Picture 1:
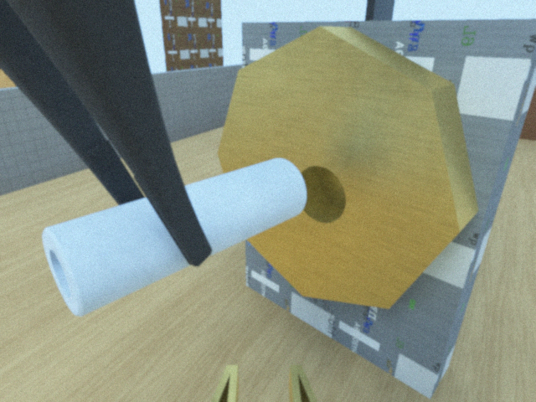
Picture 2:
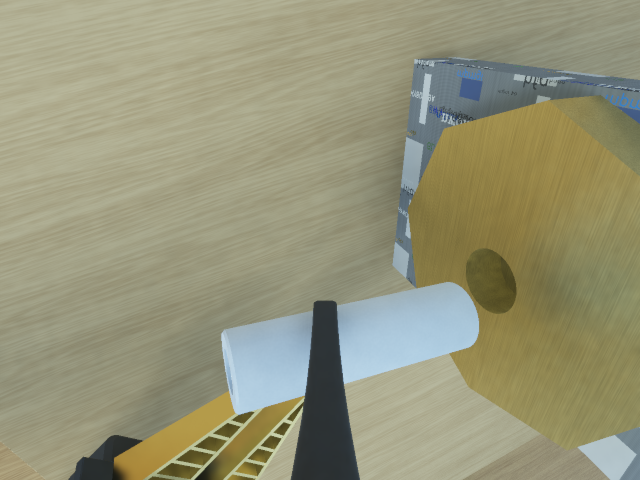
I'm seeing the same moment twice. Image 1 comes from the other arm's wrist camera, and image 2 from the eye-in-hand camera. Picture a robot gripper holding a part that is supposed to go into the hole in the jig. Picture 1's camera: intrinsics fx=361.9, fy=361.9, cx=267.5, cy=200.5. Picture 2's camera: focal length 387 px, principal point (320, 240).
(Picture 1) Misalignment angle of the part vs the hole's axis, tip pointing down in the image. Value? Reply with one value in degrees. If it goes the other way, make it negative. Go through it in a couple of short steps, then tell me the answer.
Tip at (283, 188)
50 mm back along its center line: (184, 225)
If it were straight, that would be at (189, 228)
The difference has a component of 4.8 px up in the image
At about 2.88 px/mm, that's 4.8 / 2.88 = 1.7 mm
Its tail end leans asin(1.7 / 50) = 2° that way, so its tip points down in the image
Final answer: 2

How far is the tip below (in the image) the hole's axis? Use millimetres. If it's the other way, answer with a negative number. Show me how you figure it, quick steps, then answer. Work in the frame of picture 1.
Tip at (283, 188), hole at (319, 195)
Gap along the axis ≈ 29.4 mm
Pushed straight in, it lands at (321, 171)
Its miss has a component of 20.5 px up in the image
Scale that way ≈ 2.0 px/mm
Offset = 20.5 / 2.0 = 10.2 mm
Final answer: -10.2

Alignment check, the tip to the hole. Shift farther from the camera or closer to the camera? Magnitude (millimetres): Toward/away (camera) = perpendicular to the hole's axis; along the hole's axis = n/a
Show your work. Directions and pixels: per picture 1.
Picture 1: tip at (283, 188), hole at (319, 195)
Picture 2: tip at (454, 314), hole at (489, 281)
Let g be the gap along the axis, d the offset away from picture 1's camera, and s the offset downward in picture 1
s ≈ -10.2 mm
In picture 1 it looks 12.7 mm out along the axis: 0.64 g + 0.77 d + 0.03 s = 12.7
In picture 2 it looks 16.7 mm out along the axis: 0.76 g - 0.1 d + 0.64 s = 16.7
Solving: g = 29.6 mm, d = -7.7 mm
Final answer: Farther, 7.7 mm

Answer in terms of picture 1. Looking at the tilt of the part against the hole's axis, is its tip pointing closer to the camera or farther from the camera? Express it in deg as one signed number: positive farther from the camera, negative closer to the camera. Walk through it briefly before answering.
If it were straight, the part would be seen about 45° from end-on
It's seen about 48° from end-on
Its tail end leans 48 - 45 = 3° farther from the camera, so its tip points closer to the camera
Final answer: -3
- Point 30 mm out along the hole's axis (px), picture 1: (281, 214)
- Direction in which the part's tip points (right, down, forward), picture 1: [0.72, -0.29, 0.64]
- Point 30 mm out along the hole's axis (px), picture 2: (434, 296)
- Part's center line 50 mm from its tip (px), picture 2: (342, 343)
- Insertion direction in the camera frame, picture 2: [0.93, -0.19, 0.32]
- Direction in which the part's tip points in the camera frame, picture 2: [0.93, -0.14, 0.35]
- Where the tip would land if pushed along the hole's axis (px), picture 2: (510, 297)

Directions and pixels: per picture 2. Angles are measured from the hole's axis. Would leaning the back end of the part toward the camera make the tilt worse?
Yes

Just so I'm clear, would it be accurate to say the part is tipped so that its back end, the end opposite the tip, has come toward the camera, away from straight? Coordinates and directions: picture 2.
Yes
